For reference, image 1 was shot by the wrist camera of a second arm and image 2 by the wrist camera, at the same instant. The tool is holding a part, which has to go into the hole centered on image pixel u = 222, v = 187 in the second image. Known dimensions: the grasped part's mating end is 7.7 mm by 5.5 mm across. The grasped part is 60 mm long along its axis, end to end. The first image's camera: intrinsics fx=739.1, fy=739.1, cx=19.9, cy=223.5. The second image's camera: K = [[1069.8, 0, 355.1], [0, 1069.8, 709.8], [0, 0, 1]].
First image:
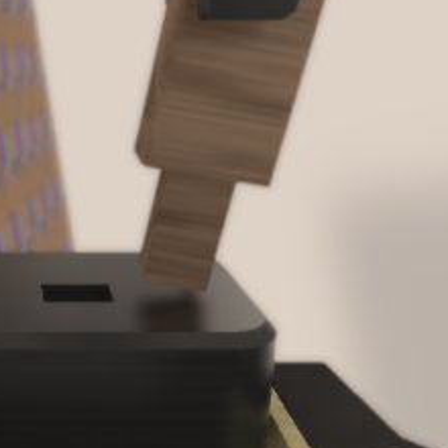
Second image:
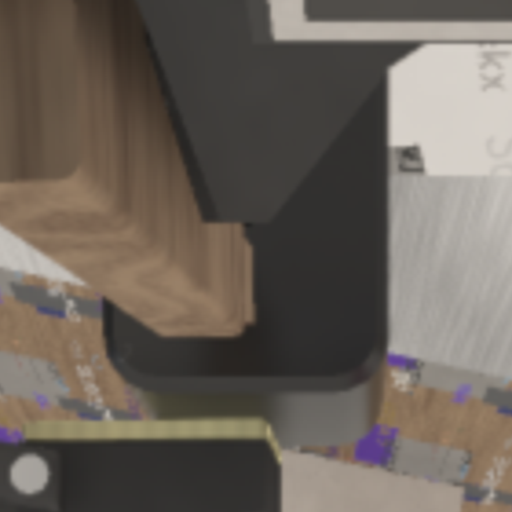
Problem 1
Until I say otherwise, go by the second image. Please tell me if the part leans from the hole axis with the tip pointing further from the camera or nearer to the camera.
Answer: further

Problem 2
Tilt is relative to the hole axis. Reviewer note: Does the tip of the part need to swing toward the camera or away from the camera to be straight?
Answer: The tip needs to swing 8° toward the camera.

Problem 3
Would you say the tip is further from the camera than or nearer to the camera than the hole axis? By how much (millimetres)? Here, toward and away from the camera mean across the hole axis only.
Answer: 11.4 mm nearer

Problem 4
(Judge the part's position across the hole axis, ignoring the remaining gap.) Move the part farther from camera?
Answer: Yes

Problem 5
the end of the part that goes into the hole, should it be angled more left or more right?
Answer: left

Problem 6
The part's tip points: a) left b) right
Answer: b
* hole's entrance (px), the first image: (76, 292)
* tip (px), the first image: (170, 278)
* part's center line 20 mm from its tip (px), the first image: (211, 120)
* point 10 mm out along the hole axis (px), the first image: (78, 213)
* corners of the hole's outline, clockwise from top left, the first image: (42, 284), (108, 284), (114, 301), (43, 301)
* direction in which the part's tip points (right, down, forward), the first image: [-0.17, 0.93, 0.34]
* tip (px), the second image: (228, 287)
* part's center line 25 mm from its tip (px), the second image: (168, 222)
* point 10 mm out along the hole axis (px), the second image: (209, 138)
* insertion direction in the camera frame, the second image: [0.00, 0.00, 1.00]
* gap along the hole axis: 1.6 mm
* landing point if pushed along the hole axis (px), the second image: (230, 293)
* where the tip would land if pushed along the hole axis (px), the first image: (170, 290)

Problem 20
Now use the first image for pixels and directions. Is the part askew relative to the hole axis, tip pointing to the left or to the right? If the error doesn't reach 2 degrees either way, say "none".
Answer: left

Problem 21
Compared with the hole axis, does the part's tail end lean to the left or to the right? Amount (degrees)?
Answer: 10 degrees right

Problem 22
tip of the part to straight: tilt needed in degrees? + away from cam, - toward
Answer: -3°

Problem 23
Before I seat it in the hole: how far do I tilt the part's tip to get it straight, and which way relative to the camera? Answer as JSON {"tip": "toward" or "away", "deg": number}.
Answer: {"tip": "toward", "deg": 3}
